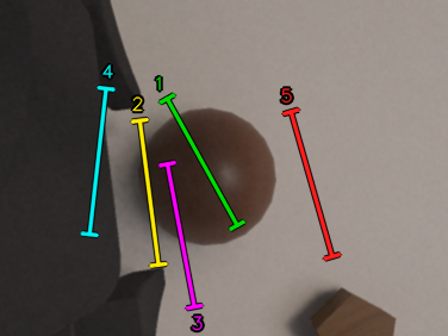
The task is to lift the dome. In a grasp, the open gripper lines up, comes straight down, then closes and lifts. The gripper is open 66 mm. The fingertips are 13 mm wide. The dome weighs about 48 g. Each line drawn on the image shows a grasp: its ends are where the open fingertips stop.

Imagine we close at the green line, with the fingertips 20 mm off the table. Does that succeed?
No
